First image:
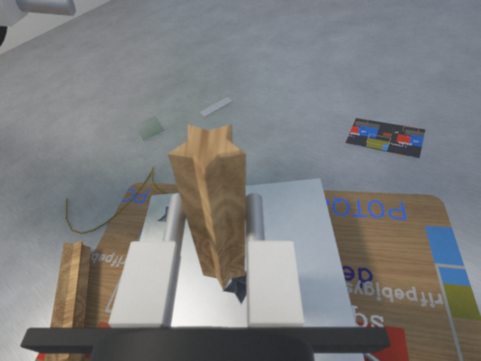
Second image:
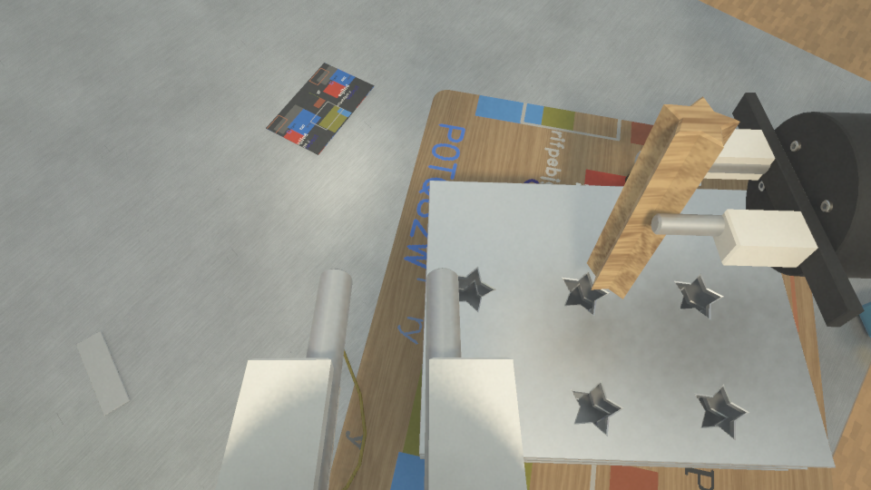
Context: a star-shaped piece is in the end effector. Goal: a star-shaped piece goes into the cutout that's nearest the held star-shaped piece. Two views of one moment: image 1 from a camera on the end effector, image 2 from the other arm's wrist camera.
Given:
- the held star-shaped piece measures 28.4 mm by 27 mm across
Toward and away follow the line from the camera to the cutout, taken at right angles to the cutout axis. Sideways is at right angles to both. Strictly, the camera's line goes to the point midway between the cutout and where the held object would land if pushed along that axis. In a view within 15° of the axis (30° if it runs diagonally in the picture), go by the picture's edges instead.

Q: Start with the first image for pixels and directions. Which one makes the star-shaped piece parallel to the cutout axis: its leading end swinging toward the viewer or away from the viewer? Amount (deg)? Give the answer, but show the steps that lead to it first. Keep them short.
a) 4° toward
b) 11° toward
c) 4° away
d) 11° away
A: Leading end at (224, 269)
50 mm back along its center line: (219, 233)
If it were straight, that would be at (205, 233)
The difference has a component of 5.5 px toward the viewer
At about 1.53 px/mm, that's 5.5 / 1.53 = 3.6 mm
Its tail end leans asin(3.6 / 50) = 4° that way, so its leading end points away from the viewer
Answer: a
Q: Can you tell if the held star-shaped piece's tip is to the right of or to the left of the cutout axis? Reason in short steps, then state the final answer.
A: Leading end at (224, 269), cutout at (241, 283)
Gap along the axis ≈ 38.2 mm
Pushed straight in, it lands at (234, 288)
Its miss has a component of 8.2 px to the left
Scale that way ≈ 1.28 px/mm
Offset = 8.2 / 1.28 = 6.4 mm
Answer: Left
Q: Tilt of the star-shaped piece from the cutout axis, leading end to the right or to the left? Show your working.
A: Leading end at (224, 269)
50 mm back along its center line: (219, 233)
If it were straight, that would be at (205, 233)
The difference has a component of 12.6 px to the right
At about 1.83 px/mm, that's 12.6 / 1.83 = 6.9 mm
Its tail end leans asin(6.9 / 50) = 8° that way, so its leading end points to the left
Answer: Left
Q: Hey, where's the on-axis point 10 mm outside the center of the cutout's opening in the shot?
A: (239, 278)
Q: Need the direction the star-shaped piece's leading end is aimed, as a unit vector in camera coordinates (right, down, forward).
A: [0.01, 0.64, 0.77]
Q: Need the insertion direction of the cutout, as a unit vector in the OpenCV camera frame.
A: [0.16, 0.64, 0.75]
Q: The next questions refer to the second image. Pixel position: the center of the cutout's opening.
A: (583, 292)
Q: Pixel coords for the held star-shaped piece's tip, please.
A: (609, 277)
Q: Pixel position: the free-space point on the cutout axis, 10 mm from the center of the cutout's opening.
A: (588, 286)
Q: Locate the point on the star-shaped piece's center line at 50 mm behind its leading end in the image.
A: (640, 224)
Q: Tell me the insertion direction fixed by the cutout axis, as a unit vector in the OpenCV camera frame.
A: [-0.01, 0.43, 0.90]
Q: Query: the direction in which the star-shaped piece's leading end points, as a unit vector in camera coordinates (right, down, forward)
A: [-0.02, 0.57, 0.82]
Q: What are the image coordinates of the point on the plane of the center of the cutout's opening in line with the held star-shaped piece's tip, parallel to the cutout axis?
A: (590, 300)
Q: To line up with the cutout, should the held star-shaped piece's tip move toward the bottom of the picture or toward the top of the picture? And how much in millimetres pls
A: Up, 5.5 mm
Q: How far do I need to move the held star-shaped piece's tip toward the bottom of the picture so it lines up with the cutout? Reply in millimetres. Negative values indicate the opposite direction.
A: -5.5
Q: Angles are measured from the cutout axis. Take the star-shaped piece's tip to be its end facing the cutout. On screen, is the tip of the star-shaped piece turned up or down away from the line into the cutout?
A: down
